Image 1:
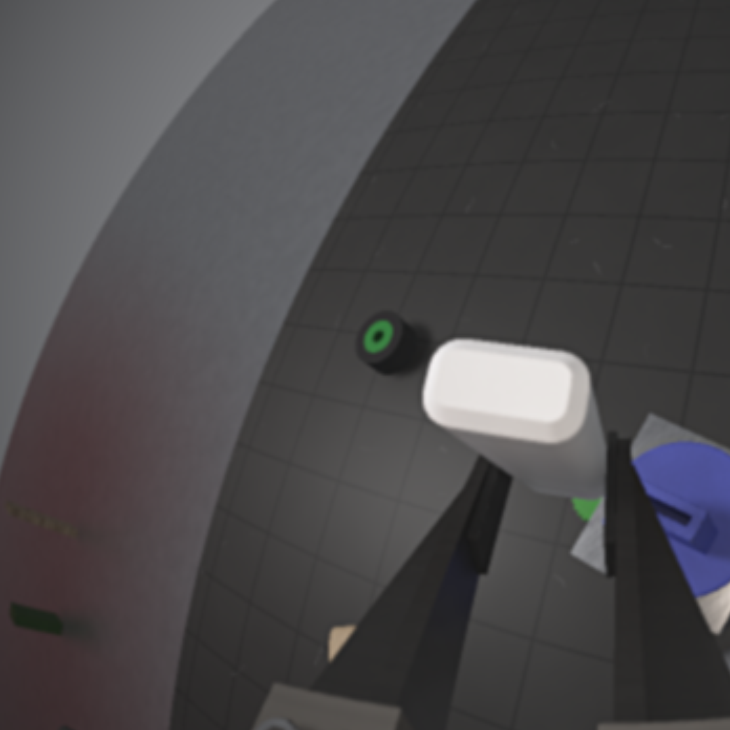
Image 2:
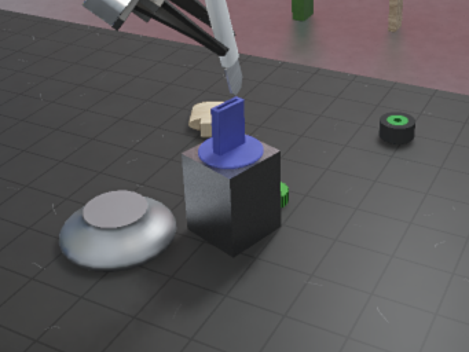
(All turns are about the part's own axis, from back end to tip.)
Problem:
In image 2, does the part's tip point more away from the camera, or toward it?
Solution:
away

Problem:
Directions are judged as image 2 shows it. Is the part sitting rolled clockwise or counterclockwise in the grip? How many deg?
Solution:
9° clockwise
